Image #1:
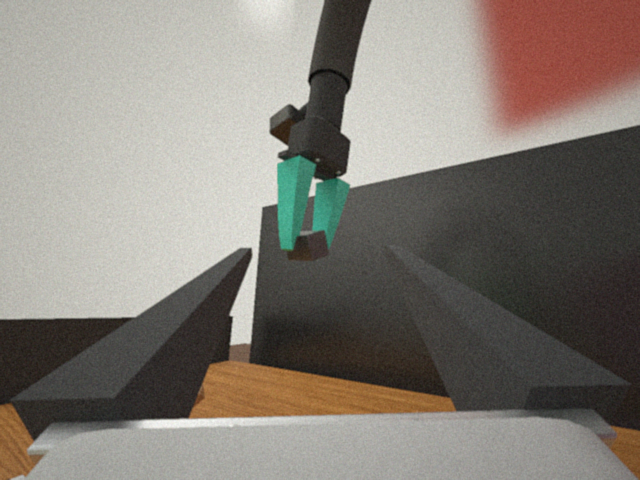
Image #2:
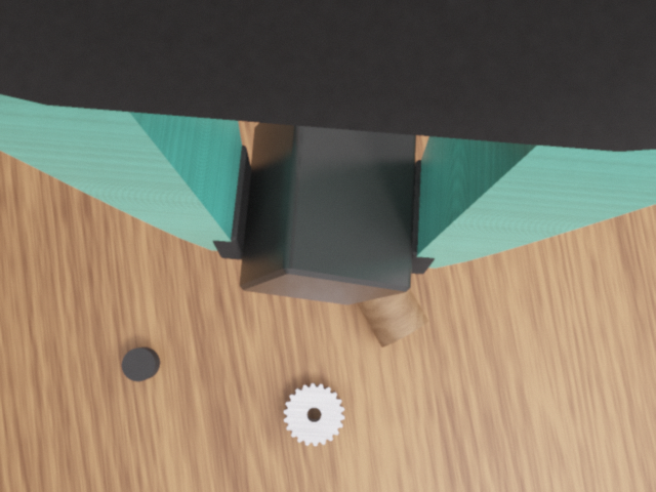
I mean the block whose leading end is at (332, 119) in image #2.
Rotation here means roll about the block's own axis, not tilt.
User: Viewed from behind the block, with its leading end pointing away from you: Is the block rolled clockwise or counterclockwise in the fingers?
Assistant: Clockwise
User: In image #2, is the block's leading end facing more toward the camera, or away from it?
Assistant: Away
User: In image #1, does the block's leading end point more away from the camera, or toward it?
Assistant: Toward
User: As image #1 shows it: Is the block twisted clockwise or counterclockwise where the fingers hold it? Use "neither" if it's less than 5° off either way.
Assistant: Counterclockwise
